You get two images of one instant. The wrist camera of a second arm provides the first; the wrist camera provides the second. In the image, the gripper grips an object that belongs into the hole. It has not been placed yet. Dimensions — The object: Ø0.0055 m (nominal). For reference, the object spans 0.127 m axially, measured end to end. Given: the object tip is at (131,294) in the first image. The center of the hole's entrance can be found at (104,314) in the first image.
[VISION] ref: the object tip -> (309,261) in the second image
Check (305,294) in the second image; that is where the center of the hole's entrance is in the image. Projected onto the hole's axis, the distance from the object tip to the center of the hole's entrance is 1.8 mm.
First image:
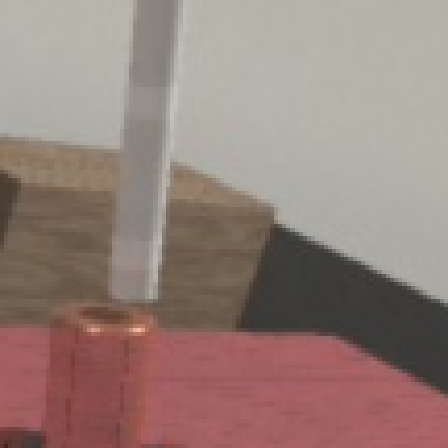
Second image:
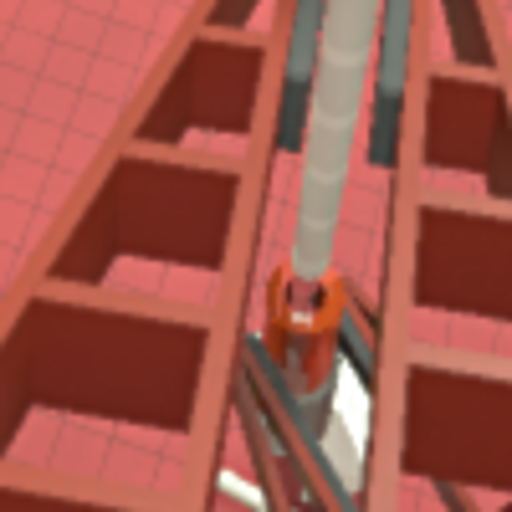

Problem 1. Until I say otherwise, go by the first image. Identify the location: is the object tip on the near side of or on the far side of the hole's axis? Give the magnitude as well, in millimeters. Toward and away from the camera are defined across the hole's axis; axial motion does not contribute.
Far side, 3.3 mm
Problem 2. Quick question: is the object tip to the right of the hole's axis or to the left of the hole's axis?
Right
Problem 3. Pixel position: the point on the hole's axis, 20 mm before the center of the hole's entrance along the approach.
(121,141)
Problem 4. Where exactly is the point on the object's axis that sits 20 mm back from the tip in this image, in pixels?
(148,123)
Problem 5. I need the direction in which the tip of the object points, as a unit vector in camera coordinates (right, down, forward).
[-0.05, 0.94, 0.32]
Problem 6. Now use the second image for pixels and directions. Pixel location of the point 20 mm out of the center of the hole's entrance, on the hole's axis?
(312,246)
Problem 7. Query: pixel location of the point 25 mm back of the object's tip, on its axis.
(320,199)
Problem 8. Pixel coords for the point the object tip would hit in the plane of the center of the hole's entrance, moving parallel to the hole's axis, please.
(309,265)
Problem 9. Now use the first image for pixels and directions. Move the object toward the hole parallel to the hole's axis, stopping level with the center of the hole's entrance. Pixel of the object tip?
(129,309)
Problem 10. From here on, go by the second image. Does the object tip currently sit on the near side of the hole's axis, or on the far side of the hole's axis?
Far side
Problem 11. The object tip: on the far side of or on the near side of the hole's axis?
Far side
